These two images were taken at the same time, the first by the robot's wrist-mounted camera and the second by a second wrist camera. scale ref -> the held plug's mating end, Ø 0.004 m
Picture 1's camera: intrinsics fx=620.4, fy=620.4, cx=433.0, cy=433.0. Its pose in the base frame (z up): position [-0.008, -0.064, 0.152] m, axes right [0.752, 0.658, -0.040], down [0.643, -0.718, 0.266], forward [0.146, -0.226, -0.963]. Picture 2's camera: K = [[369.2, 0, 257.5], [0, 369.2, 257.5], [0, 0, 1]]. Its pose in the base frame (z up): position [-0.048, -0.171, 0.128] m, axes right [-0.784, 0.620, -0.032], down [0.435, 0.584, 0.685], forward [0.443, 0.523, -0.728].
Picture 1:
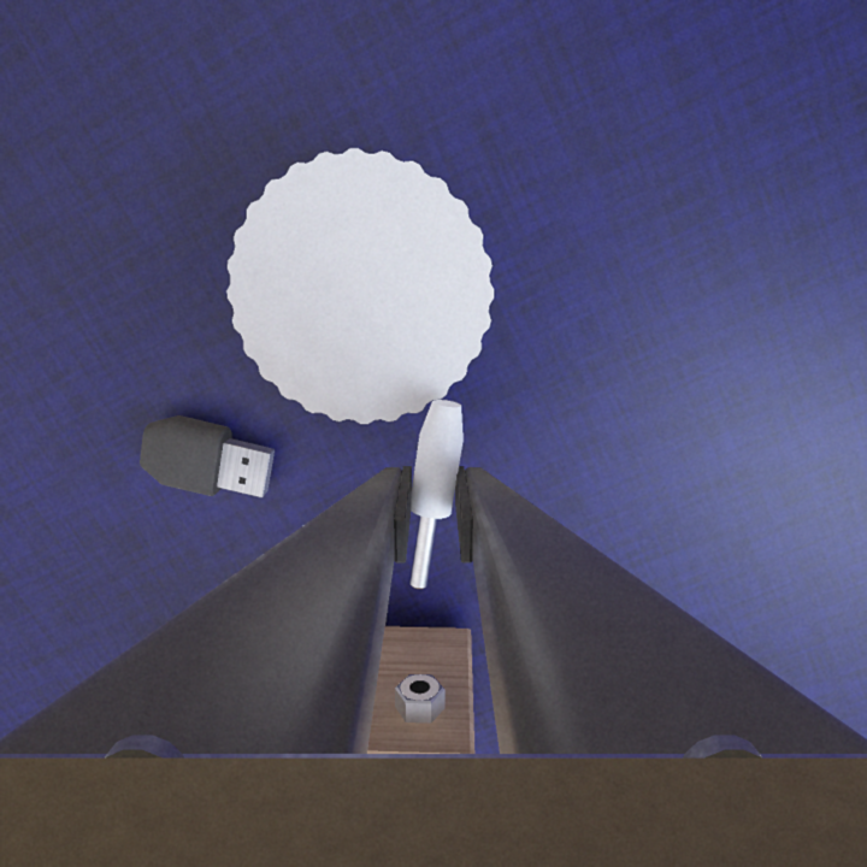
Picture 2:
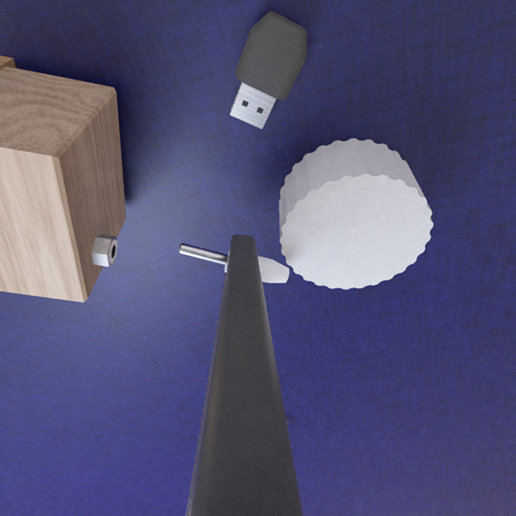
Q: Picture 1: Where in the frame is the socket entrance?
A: (419, 687)
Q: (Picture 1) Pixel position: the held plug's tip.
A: (418, 585)
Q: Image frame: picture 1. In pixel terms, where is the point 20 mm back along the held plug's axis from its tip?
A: (431, 500)
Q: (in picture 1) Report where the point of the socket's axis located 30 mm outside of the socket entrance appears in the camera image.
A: (418, 561)
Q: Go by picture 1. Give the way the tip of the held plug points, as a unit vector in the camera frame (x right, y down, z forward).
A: [-0.15, 0.95, 0.26]
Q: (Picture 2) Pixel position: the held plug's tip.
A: (179, 247)
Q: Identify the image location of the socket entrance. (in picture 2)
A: (113, 251)
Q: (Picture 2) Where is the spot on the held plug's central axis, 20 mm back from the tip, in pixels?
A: (233, 261)
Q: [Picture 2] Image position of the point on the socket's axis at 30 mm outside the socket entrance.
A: (201, 264)
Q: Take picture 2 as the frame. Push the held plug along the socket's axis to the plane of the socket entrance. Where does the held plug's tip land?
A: (118, 238)
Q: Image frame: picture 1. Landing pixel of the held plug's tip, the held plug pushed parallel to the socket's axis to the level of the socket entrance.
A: (419, 669)
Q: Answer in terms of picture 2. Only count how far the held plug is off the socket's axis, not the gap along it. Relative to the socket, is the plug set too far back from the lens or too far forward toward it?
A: Too far back from the lens, 4 mm.
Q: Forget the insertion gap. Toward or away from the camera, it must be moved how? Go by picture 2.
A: Toward the camera
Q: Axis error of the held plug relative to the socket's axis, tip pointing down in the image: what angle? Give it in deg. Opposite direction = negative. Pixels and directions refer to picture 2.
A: -6
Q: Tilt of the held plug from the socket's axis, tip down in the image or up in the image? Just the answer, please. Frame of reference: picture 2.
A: Up
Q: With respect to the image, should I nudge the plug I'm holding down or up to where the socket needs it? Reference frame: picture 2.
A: down
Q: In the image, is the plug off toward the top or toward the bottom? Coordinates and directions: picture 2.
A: Top
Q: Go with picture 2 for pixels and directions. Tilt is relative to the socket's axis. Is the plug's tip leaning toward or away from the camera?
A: It's leaning toward the camera.
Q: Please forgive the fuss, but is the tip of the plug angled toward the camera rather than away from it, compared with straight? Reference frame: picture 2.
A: Yes
